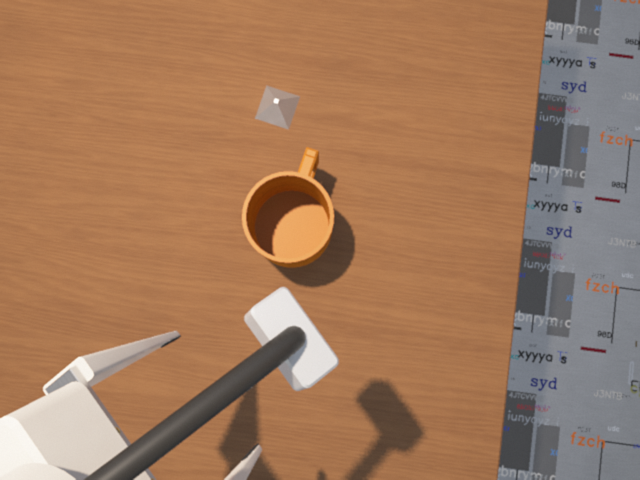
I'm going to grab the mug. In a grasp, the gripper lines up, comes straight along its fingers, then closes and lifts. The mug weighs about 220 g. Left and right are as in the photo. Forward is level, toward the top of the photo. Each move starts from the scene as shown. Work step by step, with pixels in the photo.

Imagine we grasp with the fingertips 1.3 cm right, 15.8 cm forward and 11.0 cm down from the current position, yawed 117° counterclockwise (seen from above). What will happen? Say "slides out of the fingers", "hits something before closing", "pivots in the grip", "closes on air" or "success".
Open fingertips: (228, 246) and (276, 154)
Their height above the table: 7.4 cm
Way in: clear.
The fingers overlap it by 1.4 cm from their tips.
They meet a corner or a slope.
That's too steep for friction to hold.
Answer: slides out of the fingers

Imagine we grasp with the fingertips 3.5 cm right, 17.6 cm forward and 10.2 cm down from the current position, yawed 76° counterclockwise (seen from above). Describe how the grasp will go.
Open fingertips: (227, 199) and (324, 159)
Their height above the table: 8.3 cm
Way in: clear.
The fingers overlap it by 0.5 cm from their tips.
They meet a corner or a slope.
That's too steep for friction to hold.
Answer: It slips out as the fingers close.

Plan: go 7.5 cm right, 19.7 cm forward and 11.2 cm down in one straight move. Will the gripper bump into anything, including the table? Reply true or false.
Path of the gripper's tip: (217, 390) to (319, 159)
Height above the table: 18.5 cm to 7.3 cm
Nothing is in the way.
Answer: false

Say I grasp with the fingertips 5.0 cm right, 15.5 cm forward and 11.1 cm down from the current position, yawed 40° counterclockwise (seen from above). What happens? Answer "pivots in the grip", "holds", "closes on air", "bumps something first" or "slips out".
Open fingertips: (242, 192) and (343, 215)
Their height above the table: 7.4 cm
Way in: clear.
The fingers overlap it by 1.5 cm from their tips.
Width at the pads: 8.0 cm
Once gripped, the pads press on it about 10° from head-on.
Weight: about 220 g
Center of mass: (292, 217)
The pads can hold that.
Answer: holds

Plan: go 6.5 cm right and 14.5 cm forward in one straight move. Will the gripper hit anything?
Path of the gripper's tip: (217, 390) to (306, 194)
Height above the table: 18.5 cm to 18.5 cm
Nothing is in the way.
Answer: No.
